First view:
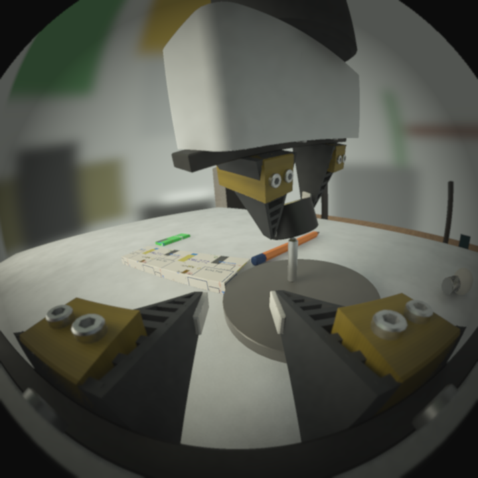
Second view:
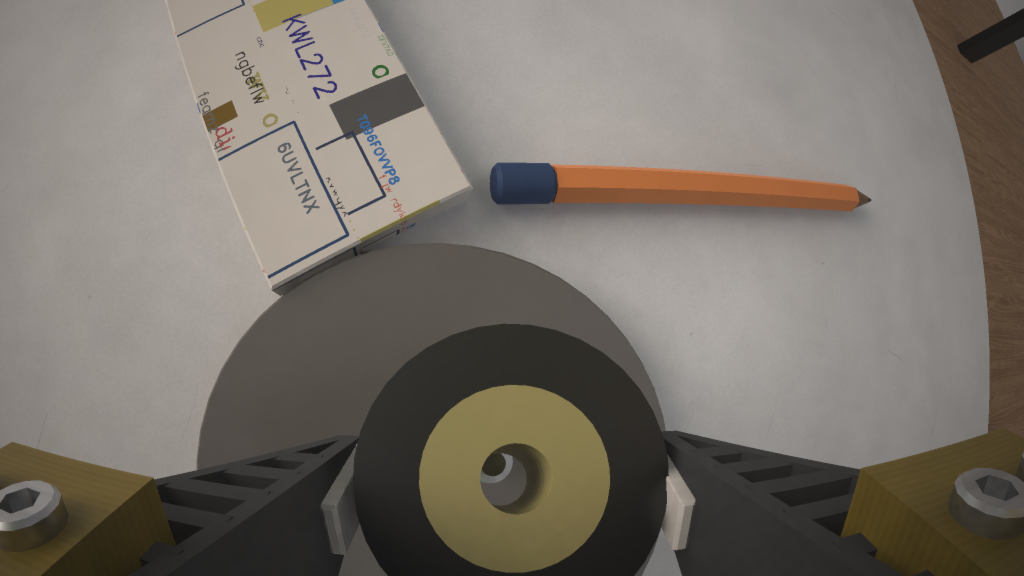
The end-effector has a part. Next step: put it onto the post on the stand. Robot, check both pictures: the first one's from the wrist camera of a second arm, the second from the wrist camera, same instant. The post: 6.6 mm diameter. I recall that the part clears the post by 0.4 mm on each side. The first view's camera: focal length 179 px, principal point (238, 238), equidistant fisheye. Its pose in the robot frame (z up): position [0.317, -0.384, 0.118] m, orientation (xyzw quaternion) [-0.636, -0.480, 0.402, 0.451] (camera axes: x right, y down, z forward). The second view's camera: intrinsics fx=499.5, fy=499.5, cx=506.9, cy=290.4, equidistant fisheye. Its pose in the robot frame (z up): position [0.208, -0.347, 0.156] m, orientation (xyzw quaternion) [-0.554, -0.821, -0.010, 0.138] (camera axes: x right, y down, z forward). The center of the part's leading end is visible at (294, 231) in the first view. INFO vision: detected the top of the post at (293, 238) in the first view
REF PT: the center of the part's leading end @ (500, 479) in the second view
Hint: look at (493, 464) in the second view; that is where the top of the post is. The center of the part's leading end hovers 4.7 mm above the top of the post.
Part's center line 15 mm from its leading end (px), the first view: (288, 209)
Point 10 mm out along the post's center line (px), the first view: (293, 223)
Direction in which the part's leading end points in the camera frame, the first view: [0.32, 0.94, 0.13]
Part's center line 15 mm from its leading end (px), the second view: (512, 478)
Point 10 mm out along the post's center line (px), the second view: (510, 479)
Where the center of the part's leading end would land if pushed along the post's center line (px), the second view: (492, 472)
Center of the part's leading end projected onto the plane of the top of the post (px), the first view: (294, 238)
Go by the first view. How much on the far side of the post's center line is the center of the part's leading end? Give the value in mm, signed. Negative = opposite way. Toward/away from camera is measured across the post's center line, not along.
-0.9
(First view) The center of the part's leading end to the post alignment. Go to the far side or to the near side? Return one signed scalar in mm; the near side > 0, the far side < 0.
-0.9
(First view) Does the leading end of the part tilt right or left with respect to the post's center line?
Right
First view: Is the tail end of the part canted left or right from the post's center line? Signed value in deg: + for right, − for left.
-15.5
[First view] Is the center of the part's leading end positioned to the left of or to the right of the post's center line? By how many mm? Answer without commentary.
Right, 0.9 mm
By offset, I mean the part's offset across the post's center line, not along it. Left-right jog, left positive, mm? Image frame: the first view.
0.9 mm
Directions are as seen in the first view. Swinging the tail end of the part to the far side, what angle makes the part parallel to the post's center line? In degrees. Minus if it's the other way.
-2.9
